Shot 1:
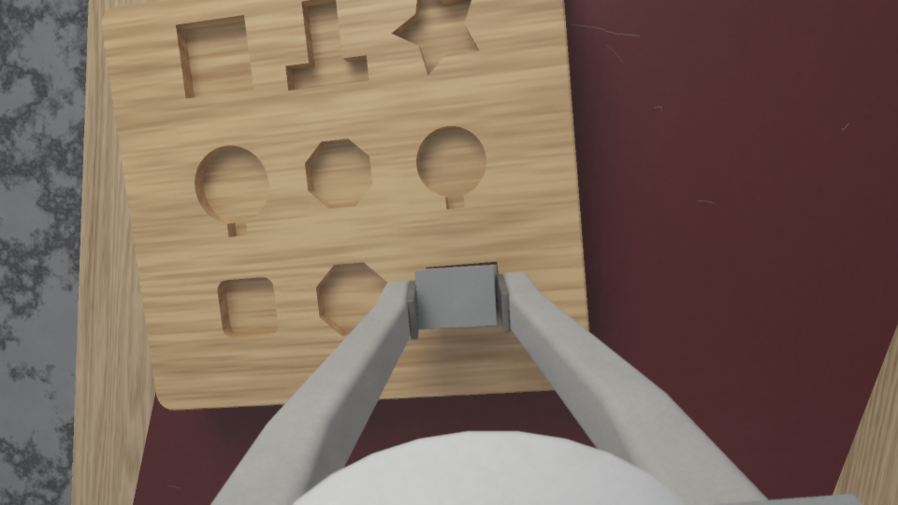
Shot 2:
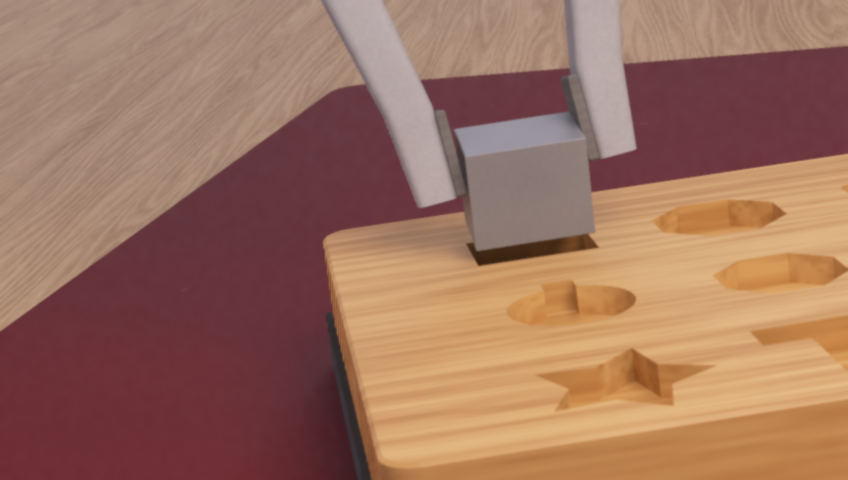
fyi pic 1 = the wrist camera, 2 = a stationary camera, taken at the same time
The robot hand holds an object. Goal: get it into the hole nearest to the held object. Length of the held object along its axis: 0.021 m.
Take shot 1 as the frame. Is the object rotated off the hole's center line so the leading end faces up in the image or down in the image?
down

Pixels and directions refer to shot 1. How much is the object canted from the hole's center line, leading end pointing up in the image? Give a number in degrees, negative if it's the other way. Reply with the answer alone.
-6

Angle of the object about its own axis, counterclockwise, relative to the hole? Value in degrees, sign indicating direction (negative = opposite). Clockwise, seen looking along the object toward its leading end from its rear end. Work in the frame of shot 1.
-1
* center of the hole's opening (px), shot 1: (463, 291)
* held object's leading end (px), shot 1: (462, 293)
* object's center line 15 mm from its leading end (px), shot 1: (457, 296)
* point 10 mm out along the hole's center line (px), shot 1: (460, 296)
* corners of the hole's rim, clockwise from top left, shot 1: (425, 267), (497, 261), (501, 315), (430, 320)
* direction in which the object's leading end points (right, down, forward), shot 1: [0.12, 0.01, 0.99]
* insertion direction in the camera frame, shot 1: [0.12, -0.11, 0.99]
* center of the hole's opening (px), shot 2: (531, 245)
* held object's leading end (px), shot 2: (529, 226)
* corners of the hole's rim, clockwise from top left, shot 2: (465, 243), (581, 225), (599, 247), (478, 266)
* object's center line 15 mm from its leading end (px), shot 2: (521, 160)
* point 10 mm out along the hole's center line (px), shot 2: (525, 199)
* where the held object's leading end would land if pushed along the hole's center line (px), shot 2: (531, 245)
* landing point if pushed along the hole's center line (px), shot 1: (463, 291)
